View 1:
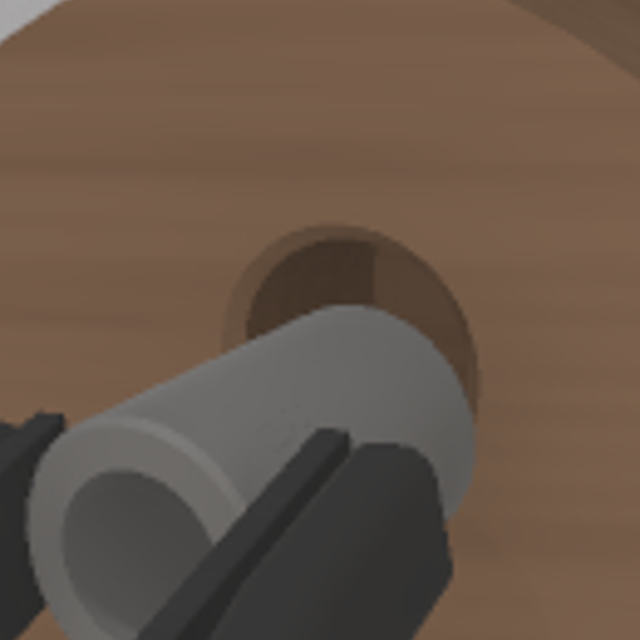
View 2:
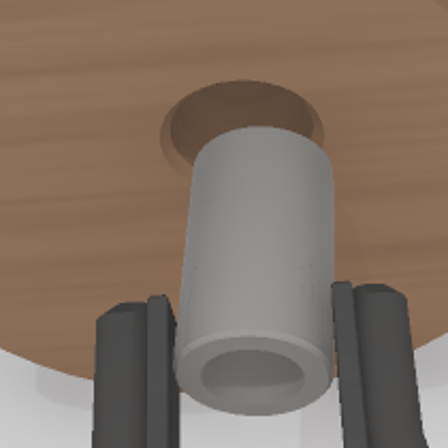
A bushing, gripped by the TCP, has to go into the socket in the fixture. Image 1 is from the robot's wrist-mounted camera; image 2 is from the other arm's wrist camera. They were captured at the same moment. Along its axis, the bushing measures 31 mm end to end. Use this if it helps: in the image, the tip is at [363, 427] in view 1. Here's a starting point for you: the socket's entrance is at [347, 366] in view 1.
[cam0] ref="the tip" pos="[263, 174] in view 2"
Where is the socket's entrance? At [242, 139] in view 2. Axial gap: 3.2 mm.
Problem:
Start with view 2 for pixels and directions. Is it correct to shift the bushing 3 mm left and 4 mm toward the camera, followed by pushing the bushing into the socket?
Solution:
No. Swing the bushing's back end 4° right, pivoting on its tip. Then make that move, and guide it straight in.
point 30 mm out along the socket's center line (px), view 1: [162, 485]
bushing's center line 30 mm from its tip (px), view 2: [253, 368]
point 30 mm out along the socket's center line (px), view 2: [247, 327]
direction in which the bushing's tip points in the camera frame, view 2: [0.02, -0.74, 0.67]
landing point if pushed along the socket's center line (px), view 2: [262, 156]
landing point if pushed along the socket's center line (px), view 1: [380, 415]
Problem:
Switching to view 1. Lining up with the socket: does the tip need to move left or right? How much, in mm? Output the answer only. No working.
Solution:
left, 2 mm
